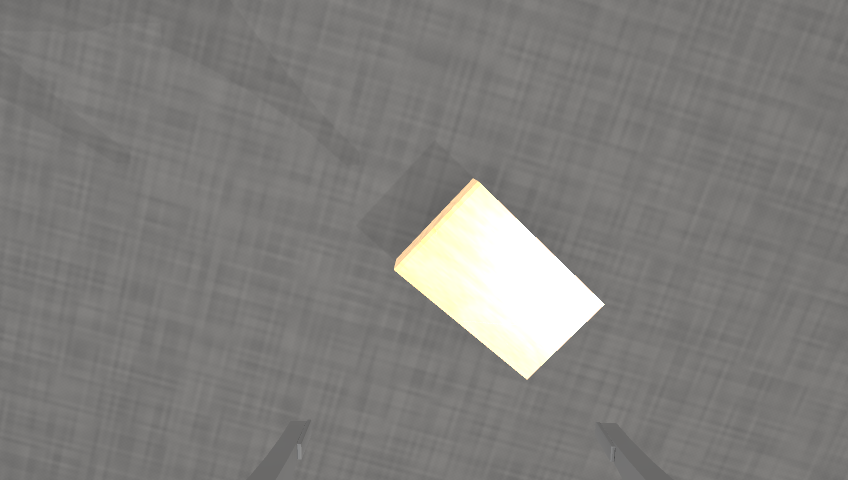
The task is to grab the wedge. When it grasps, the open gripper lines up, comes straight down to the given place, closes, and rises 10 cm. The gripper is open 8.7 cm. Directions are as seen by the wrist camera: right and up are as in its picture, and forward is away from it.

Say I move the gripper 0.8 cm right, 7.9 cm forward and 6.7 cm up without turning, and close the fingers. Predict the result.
It slips out as the fingers close.

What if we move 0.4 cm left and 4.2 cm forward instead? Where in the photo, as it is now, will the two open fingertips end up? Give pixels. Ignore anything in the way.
[323, 388] and [549, 389]

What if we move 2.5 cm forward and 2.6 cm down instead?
[326, 476] and [572, 478]

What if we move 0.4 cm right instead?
[326, 426] and [609, 428]
